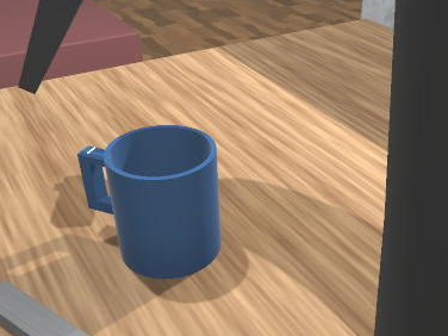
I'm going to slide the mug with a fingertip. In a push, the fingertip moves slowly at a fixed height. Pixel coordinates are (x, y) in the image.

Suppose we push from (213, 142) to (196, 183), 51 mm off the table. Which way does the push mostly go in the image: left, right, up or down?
down

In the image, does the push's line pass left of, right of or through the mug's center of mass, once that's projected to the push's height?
Right of it

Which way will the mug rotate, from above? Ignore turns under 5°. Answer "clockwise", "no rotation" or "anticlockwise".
clockwise
